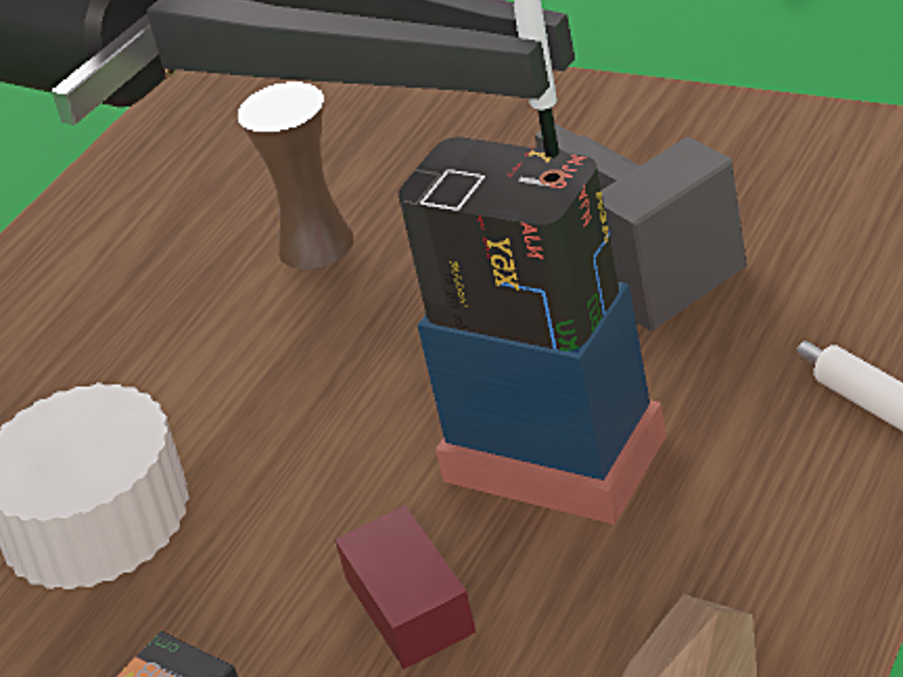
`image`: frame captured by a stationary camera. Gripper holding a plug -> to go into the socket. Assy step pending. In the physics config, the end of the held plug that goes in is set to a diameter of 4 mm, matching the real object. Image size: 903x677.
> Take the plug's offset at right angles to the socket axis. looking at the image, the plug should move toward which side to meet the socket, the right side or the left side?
the left side
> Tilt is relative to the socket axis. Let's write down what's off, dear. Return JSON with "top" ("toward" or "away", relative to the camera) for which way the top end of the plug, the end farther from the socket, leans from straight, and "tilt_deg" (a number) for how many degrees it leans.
{"top": "toward", "tilt_deg": 2}
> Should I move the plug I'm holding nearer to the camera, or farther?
I should move it nearer.
